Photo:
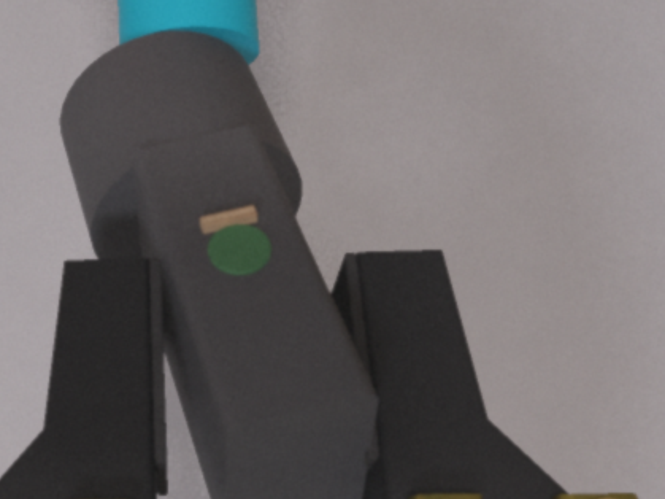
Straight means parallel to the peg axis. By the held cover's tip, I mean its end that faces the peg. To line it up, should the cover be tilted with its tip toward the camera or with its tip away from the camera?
Tilt it 26° with its tip toward the camera.

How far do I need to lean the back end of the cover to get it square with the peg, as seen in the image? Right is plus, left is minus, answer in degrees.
-13°

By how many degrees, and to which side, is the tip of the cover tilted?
13° to the left

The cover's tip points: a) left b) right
a

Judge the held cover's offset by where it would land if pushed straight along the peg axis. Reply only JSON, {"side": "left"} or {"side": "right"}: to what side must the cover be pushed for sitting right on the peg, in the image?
{"side": "right"}

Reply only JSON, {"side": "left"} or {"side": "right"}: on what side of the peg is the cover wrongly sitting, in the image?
{"side": "left"}

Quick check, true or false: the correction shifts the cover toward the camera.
True

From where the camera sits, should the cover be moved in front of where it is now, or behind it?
in front

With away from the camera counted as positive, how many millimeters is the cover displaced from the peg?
2.5 mm
